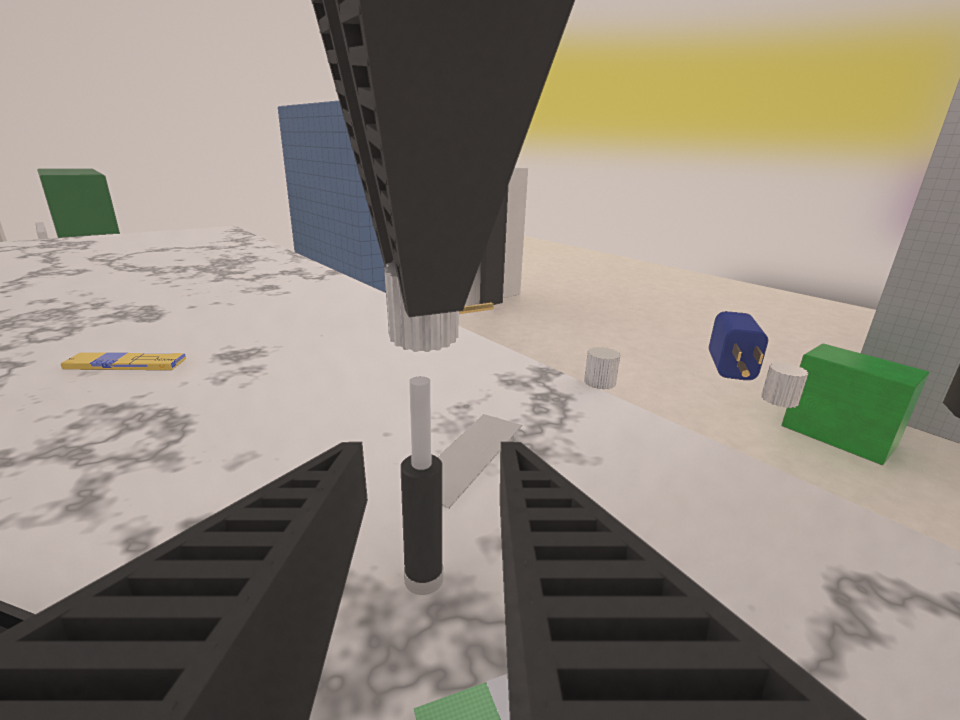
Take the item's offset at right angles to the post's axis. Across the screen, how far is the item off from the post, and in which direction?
1 mm to the right

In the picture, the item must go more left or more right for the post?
More left

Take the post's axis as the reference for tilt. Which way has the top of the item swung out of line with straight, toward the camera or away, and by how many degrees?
Toward the camera, 7.1°

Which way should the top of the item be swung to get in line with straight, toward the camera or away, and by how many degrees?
Away from the camera, 7.1°

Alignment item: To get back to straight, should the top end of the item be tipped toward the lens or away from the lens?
The top end should be tipped 7.1° away from the lens.

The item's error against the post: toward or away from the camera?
Away

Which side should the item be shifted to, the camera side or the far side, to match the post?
The camera side, 9 mm.

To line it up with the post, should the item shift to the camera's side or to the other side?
the camera's side
